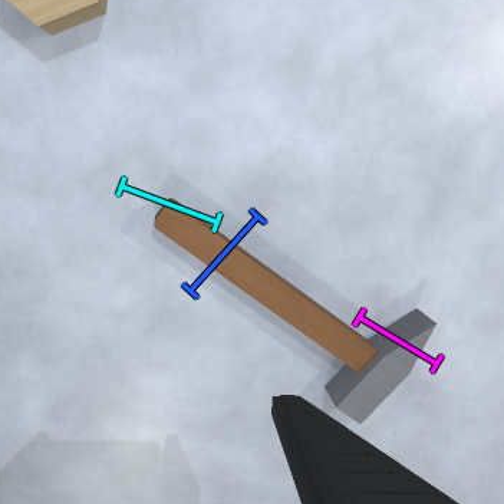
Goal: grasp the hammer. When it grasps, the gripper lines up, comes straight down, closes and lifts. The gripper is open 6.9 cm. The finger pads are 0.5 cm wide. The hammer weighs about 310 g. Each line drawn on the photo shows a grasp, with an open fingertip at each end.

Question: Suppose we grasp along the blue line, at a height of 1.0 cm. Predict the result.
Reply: It swings in the fingers, since they grip too far from its center of mass.
